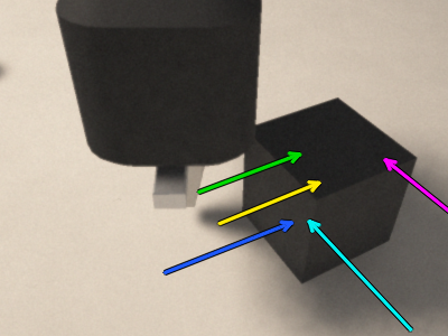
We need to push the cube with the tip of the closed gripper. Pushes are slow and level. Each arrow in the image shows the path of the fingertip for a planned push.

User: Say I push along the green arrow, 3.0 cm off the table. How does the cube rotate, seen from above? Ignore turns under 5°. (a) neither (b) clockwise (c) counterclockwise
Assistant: b
